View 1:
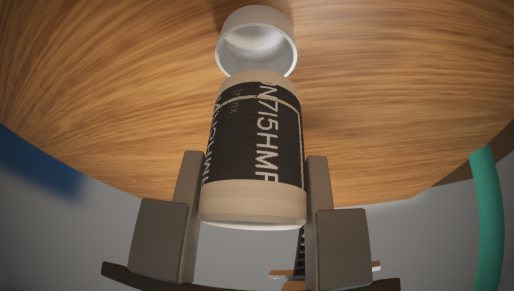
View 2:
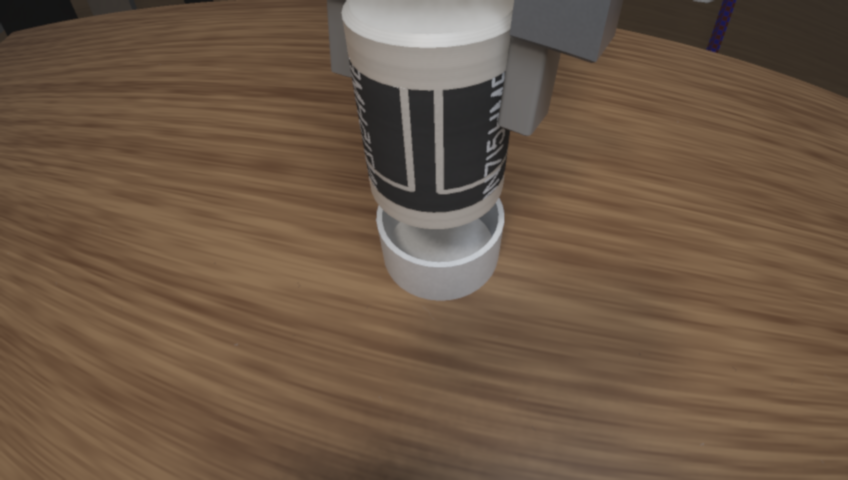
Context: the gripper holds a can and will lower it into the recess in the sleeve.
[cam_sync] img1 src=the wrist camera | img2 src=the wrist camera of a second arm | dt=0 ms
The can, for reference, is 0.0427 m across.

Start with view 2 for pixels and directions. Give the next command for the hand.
Shift the can 0.9 mm right and 6.8 mm away from the camera. Then guide it straight in.
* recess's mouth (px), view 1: (255, 58)
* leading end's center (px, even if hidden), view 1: (258, 97)
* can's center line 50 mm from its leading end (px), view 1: (253, 192)
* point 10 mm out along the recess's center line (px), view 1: (254, 69)
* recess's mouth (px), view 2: (440, 213)
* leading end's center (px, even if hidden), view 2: (436, 180)
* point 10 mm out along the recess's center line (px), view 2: (439, 195)
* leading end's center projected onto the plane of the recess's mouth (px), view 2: (438, 227)
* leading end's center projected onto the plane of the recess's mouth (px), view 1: (260, 66)

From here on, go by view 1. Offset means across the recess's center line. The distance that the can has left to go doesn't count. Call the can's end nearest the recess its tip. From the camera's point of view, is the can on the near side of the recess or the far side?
The far side.

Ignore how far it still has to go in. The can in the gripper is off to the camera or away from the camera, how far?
Away from the camera, 6.2 mm.

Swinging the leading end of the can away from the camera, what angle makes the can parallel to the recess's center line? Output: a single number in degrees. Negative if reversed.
0
